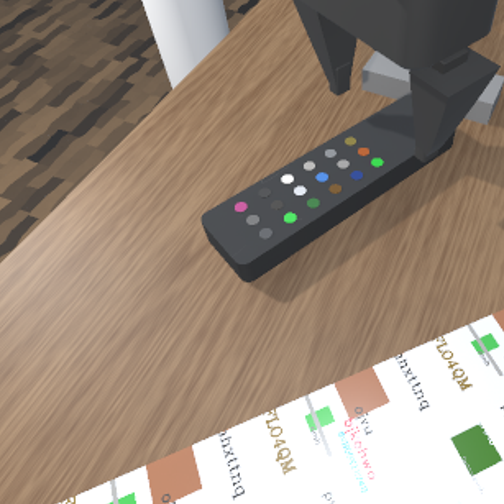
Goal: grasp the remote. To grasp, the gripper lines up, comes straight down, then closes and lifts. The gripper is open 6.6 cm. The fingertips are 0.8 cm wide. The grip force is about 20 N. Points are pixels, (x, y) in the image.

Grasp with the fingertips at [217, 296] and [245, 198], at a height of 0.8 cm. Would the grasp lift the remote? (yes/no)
no
